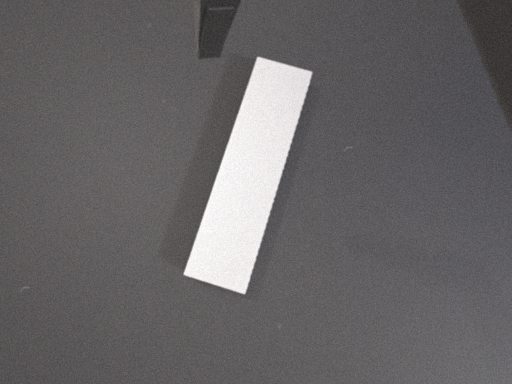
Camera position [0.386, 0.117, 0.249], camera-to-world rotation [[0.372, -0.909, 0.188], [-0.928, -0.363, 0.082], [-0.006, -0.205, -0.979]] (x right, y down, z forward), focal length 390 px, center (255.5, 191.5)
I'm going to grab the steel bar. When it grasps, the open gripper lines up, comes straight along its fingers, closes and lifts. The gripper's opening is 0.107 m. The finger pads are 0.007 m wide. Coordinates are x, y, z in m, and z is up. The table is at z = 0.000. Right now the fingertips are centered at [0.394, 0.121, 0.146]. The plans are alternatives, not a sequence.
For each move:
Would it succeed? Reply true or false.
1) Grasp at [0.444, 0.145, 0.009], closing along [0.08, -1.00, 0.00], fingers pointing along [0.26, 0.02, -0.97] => true
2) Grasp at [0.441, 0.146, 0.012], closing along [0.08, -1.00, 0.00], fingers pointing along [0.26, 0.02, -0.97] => true
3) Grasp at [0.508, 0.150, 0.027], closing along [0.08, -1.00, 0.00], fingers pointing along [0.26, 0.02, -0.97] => false
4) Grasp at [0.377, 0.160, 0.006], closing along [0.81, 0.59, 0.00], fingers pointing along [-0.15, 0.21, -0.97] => false
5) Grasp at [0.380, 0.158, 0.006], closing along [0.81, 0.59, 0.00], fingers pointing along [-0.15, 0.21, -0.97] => false
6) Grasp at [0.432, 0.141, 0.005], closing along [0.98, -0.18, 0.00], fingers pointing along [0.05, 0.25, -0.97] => false
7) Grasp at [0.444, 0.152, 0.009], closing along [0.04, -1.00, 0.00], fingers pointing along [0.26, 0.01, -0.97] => true
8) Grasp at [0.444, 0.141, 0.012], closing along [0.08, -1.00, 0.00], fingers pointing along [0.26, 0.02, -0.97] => true
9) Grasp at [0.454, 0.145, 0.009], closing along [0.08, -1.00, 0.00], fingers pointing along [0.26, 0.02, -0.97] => true
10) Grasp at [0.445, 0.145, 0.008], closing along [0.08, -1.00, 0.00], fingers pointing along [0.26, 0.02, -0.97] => true
